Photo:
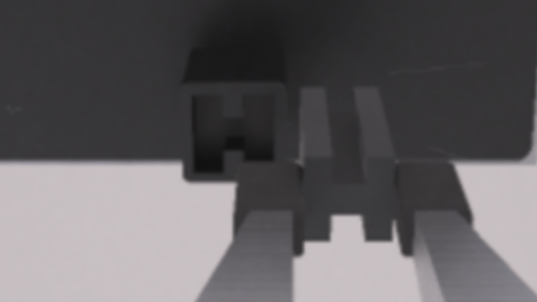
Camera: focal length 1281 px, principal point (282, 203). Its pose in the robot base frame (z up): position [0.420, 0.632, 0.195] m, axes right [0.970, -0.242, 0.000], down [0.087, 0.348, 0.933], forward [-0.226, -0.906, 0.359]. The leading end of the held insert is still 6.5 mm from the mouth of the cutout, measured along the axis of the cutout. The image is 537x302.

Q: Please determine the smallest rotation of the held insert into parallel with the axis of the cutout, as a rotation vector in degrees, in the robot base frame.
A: [0, 0, 0]

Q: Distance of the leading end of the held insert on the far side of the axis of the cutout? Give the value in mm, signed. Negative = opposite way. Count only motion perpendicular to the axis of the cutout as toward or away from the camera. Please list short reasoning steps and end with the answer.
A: Tip at (338, 124), cutout at (233, 134)
Gap along the axis ≈ 6.5 mm
Pushed straight in, it lands at (337, 113)
Its miss has a component of 20.2 px to the near side
Scale that way ≈ 5.19 px/mm
Offset = 20.2 / 5.19 = 3.9 mm
Final answer: -3.9

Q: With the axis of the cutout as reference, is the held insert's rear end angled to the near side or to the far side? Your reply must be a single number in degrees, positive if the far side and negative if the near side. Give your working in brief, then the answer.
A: Tip at (338, 124)
30 mm back along its center line: (346, 181)
If it were straight, that would be at (346, 181)
The difference has a component of 0.0 px to the near side
At about 5.98 px/mm, that's 0.0 / 5.98 = 0.0 mm
Its rear end leans asin(0.0 / 30) = 0° that way
Final answer: 0

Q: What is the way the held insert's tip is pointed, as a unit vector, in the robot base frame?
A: [-0.24, -0.97, 0.00]

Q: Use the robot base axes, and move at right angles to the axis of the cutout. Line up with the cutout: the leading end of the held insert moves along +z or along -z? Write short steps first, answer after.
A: Move right ≈ -19.1 mm, along [0.97, -0.24, -0.01]
Move to the far side ≈ 3.9 mm, along [0.01, 0.00, 1.00]
z: -19.1 × -0.01 + 3.9 × 1.0 = 4.1 mm
Final answer: +z
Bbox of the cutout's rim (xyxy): [191, 94, 274, 173]
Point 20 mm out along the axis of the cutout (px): (229, 170)
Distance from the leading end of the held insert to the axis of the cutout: 19.5 mm
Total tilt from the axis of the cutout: 0°
